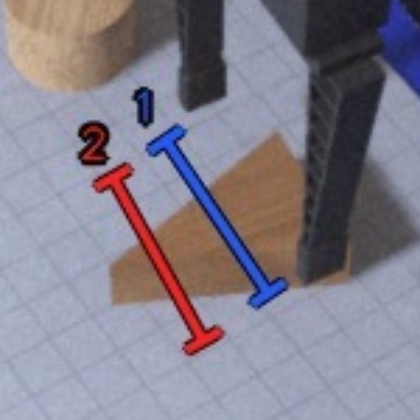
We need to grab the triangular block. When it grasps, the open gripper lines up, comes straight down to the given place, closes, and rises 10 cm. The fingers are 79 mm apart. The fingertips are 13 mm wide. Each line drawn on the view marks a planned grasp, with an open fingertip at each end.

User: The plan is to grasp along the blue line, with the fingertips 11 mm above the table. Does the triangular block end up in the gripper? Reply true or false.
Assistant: true
